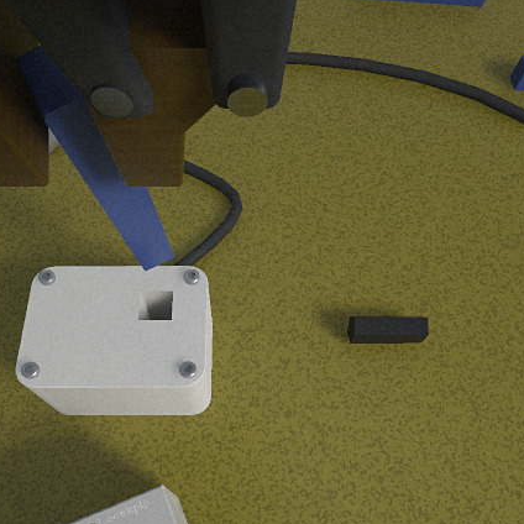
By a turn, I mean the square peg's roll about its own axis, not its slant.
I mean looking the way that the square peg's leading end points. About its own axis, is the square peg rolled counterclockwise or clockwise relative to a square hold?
counterclockwise
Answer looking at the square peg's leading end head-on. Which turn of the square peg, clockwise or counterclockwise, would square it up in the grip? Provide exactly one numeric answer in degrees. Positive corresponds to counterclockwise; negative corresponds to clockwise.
26
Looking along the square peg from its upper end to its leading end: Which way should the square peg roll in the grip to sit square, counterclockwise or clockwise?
clockwise
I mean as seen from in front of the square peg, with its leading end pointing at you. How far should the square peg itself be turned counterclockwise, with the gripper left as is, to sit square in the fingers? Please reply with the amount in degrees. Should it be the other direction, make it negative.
26
